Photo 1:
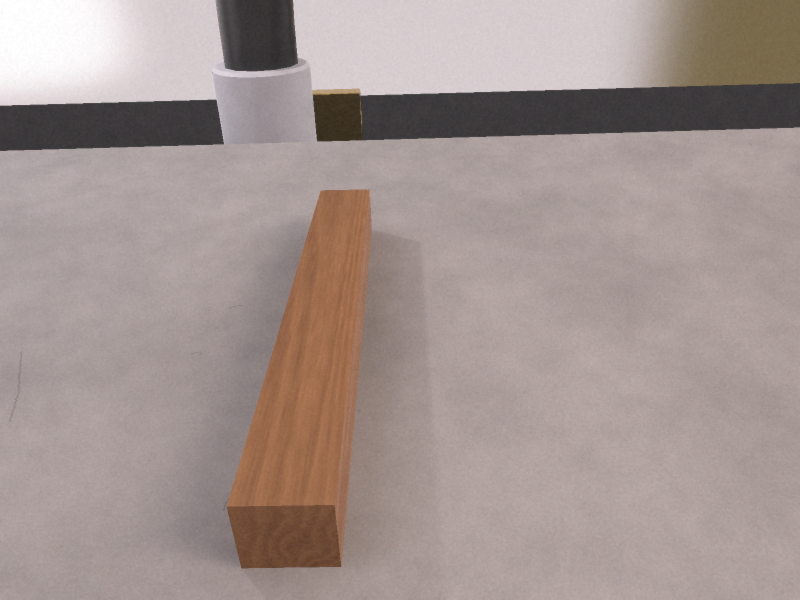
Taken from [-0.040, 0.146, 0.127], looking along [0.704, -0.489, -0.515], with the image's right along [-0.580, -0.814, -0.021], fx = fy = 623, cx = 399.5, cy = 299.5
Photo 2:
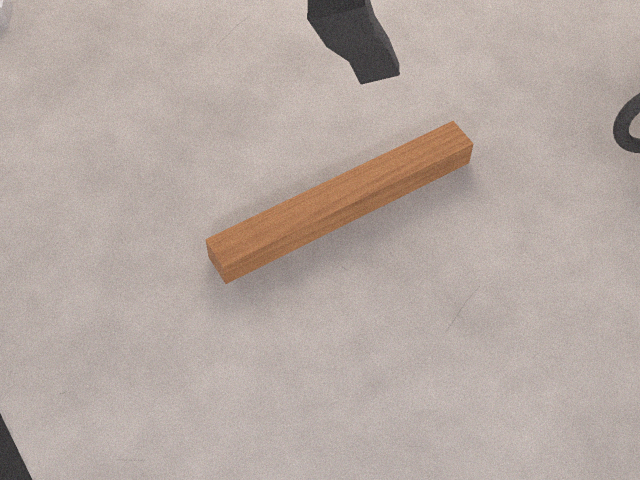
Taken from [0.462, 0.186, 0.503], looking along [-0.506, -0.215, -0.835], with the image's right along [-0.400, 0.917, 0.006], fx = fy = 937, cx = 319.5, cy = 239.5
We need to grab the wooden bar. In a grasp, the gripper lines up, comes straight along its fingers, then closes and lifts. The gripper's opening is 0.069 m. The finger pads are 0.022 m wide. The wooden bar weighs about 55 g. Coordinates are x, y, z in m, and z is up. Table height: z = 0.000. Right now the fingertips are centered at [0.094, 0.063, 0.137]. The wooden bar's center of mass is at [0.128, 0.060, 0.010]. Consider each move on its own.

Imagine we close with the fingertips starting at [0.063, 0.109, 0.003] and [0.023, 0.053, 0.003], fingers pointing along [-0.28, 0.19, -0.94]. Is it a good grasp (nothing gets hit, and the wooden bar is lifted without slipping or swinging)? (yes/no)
no

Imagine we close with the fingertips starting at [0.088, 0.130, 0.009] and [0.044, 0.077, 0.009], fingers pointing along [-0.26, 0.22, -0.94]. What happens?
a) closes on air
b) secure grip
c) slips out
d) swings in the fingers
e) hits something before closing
b

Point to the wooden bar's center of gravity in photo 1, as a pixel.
[327, 314]

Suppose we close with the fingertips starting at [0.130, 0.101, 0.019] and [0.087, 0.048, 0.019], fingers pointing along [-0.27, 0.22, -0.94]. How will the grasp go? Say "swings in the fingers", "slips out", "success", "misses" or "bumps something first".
success

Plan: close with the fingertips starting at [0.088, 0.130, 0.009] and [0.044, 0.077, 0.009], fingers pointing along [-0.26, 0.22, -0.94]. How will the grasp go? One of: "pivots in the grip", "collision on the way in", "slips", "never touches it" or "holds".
holds

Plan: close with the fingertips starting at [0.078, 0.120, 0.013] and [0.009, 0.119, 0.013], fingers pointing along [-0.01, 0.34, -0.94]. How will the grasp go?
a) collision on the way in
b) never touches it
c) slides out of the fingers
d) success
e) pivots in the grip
a

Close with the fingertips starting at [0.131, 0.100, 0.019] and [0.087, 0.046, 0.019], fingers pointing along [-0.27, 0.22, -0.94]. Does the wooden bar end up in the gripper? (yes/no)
yes

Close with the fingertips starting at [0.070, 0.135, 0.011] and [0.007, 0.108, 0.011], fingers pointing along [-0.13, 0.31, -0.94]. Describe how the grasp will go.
A finger catches its edge, and pushes it aside.

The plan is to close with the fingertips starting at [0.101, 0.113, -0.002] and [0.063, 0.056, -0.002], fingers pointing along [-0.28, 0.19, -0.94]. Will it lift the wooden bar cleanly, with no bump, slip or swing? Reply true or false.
false

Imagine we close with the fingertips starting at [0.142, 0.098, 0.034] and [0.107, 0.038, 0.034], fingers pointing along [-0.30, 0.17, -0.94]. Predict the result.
The fingers miss it, and close on air.
